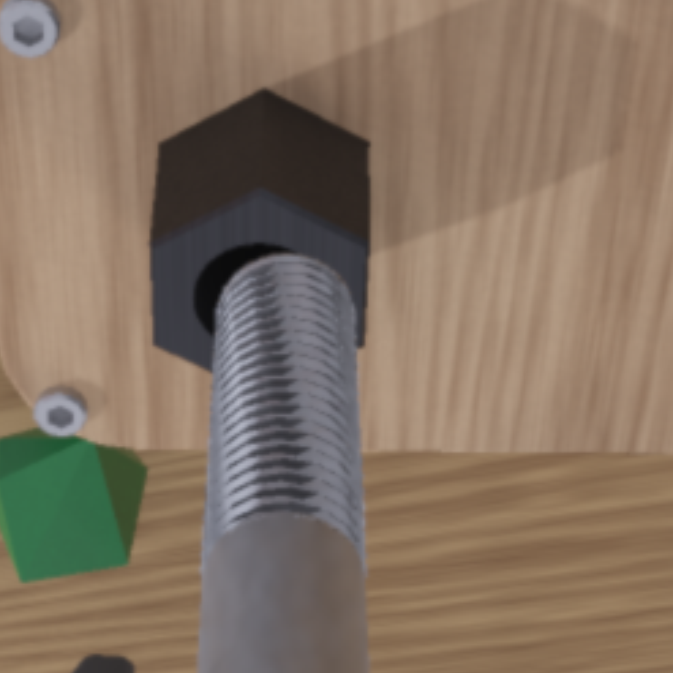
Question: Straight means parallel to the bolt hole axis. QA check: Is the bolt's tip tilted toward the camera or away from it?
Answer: The tip is tilted 9° away from the camera.

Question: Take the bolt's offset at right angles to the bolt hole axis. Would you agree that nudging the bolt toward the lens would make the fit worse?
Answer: Yes

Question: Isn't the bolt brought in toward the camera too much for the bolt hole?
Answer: Yes

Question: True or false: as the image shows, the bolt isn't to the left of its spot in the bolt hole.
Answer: True

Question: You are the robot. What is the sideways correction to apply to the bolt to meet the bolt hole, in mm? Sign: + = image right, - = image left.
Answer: -2.0 mm

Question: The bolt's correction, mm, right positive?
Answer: -2.0 mm
